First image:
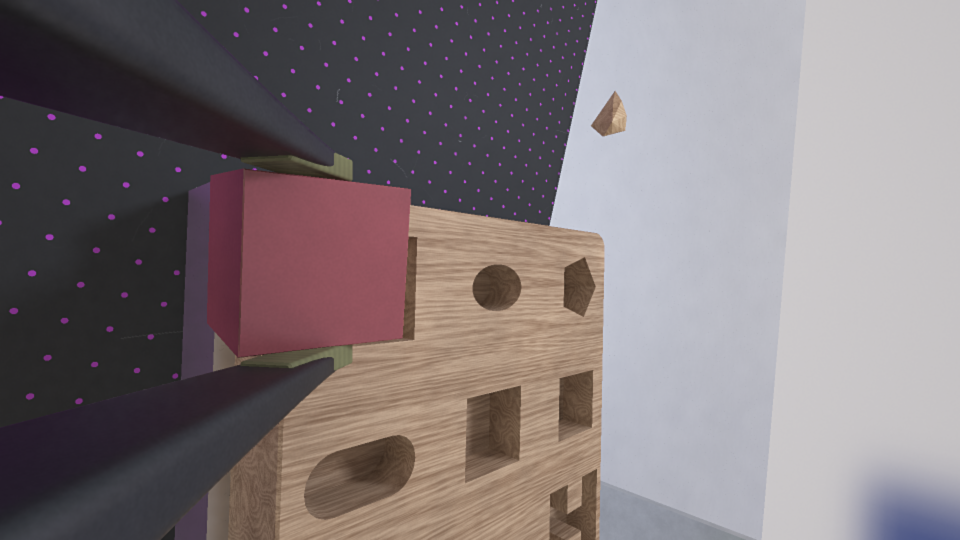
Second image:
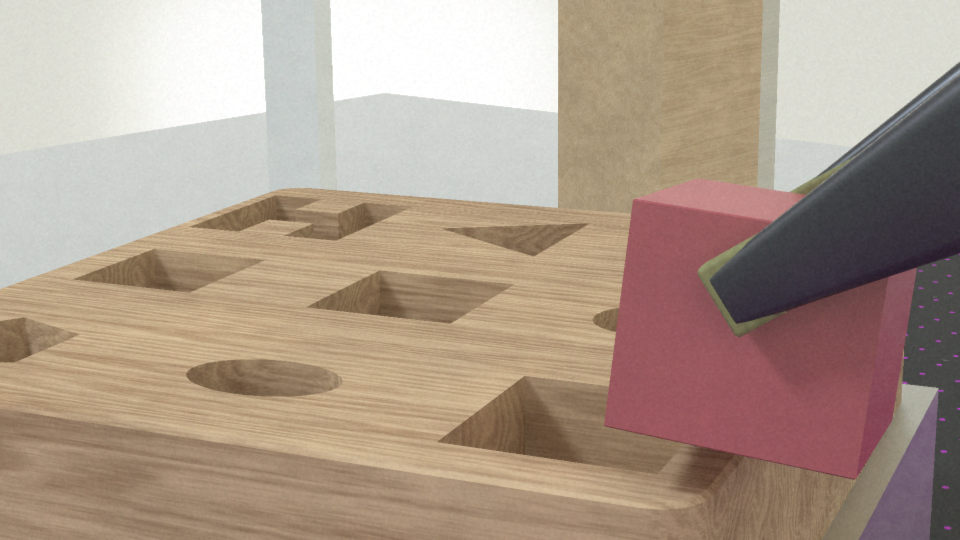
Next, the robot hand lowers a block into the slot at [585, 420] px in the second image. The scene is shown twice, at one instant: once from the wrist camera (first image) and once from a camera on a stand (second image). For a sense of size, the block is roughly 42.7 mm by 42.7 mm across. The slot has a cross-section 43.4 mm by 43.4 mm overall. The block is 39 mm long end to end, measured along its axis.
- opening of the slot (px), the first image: (370, 288)
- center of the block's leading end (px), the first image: (285, 251)
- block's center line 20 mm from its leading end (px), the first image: (307, 257)
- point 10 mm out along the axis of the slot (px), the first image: (385, 289)
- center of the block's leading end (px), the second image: (753, 424)
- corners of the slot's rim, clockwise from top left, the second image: (436, 442), (524, 375), (724, 400), (657, 474)
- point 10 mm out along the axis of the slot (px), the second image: (585, 371)
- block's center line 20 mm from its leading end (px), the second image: (769, 315)
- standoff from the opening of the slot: 8 mm
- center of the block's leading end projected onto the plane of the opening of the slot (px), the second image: (752, 468)
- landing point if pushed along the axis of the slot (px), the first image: (275, 251)
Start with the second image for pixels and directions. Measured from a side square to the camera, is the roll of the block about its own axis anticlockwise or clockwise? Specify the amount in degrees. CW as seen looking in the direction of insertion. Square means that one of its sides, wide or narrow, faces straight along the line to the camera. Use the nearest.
10° clockwise
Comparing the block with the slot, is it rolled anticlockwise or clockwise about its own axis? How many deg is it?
2° anticlockwise
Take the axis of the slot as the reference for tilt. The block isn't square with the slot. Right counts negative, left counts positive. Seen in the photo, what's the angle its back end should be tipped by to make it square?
7°
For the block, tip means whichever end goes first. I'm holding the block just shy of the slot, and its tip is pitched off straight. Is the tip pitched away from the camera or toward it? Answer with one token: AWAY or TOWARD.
TOWARD
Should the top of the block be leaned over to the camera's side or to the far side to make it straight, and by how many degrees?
To the camera's side, 4 degrees.
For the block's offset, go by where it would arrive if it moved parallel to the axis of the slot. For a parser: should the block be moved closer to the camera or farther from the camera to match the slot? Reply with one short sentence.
It should be moved farther from the camera.
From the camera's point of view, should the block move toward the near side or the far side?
Toward the far side.
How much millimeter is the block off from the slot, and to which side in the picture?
31 mm to the right
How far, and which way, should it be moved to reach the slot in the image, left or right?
31 mm left
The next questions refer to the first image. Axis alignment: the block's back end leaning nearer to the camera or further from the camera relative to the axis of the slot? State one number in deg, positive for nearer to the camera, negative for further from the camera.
5
